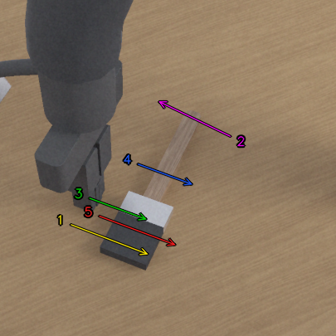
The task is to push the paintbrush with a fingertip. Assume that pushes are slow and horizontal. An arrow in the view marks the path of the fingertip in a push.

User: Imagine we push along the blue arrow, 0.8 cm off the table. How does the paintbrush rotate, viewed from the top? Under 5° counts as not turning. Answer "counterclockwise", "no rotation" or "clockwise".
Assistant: clockwise
